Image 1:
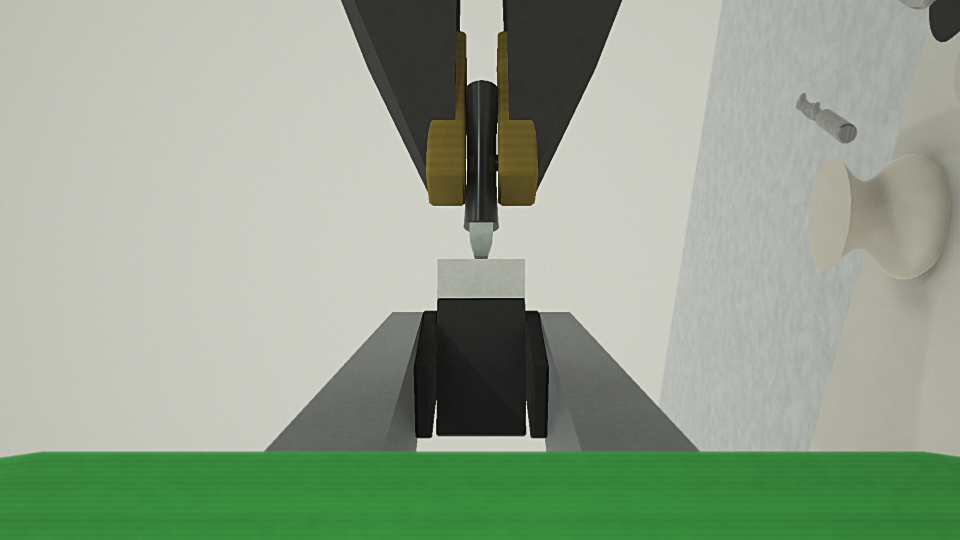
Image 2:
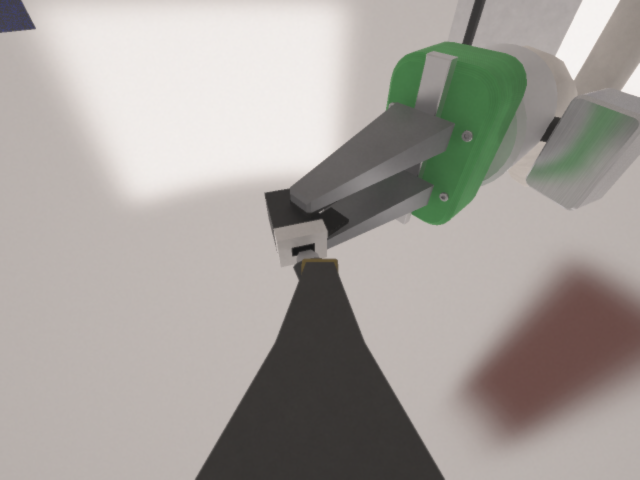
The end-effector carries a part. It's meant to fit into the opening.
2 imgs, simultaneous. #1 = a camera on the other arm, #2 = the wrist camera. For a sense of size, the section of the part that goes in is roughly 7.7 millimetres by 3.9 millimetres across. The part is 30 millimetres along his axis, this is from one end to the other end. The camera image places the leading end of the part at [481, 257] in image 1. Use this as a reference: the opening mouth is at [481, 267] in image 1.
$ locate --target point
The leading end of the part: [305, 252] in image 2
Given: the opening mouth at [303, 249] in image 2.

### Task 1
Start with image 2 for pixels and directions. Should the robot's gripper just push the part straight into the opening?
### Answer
Yes. It's lined up and straight, so slide it straight in.

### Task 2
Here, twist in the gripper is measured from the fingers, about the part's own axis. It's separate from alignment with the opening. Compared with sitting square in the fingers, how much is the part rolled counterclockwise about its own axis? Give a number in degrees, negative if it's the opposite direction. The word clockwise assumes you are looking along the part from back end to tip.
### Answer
0.0
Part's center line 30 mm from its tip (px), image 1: [481, 92]
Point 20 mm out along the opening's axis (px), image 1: [481, 155]
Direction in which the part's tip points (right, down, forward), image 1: [-0.01, 0.99, -0.16]
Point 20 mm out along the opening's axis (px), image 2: [318, 294]
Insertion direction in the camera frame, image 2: [-0.28, -0.70, 0.66]
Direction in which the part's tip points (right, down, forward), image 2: [-0.27, -0.69, 0.66]
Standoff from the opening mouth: 1.6 mm
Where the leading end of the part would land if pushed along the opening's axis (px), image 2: [304, 249]
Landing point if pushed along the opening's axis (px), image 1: [481, 267]
